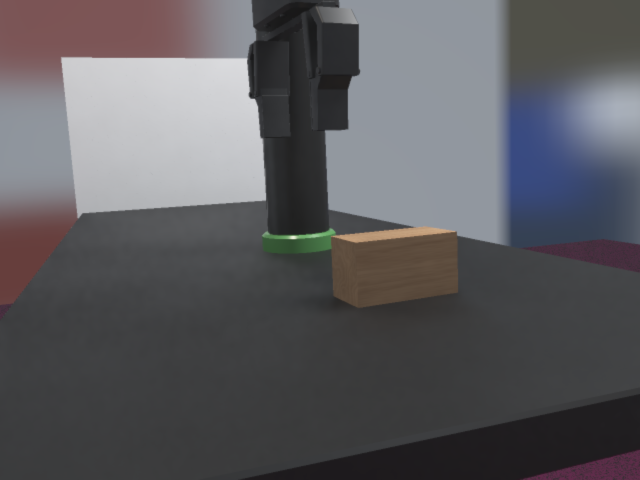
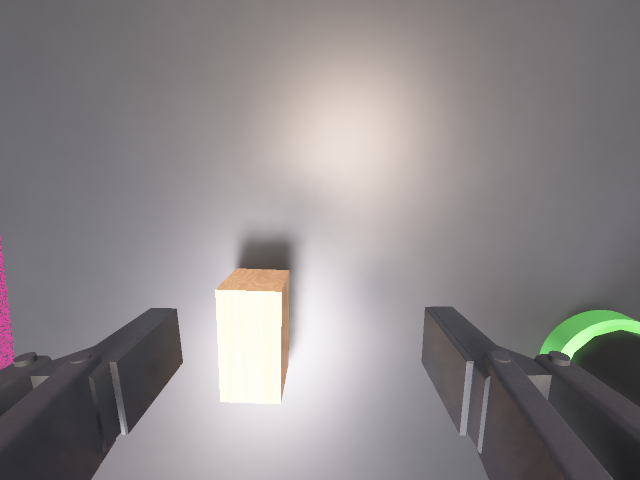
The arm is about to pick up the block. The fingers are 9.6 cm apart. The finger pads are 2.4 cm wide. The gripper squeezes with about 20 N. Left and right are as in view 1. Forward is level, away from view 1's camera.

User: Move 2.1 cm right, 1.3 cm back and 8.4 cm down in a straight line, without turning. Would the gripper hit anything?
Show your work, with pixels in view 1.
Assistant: Path of the gripper's tip: [299, 134] to [331, 241]
Height above the table: 12.7 cm to 4.4 cm
Nothing is in the way.
Answer: No.
